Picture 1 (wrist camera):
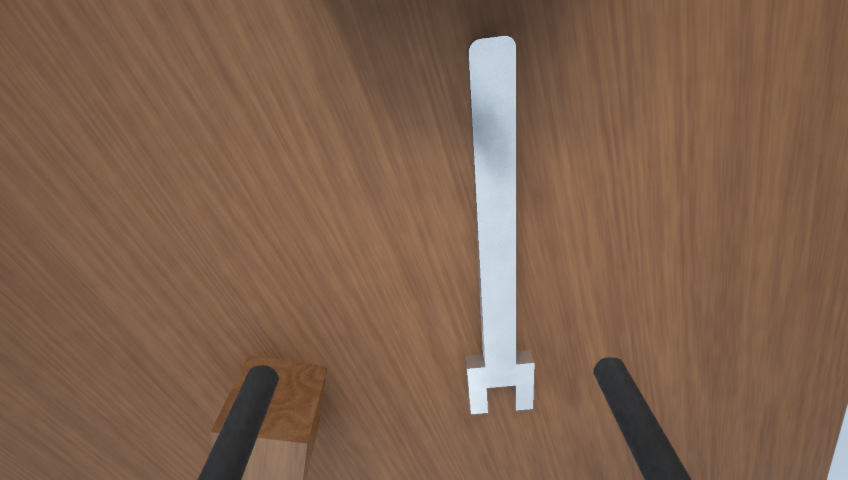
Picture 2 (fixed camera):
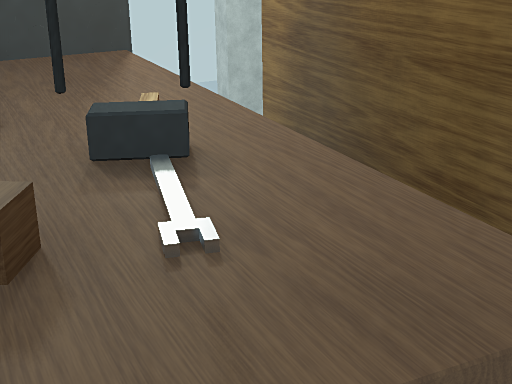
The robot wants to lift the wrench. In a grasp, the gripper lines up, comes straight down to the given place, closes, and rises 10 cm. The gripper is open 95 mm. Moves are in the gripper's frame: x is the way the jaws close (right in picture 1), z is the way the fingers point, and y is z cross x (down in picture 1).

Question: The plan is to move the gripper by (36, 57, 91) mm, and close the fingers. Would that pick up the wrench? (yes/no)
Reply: yes

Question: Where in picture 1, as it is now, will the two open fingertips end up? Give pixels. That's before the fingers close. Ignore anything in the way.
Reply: (410, 317) and (576, 313)

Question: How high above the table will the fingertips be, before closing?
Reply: 4 mm
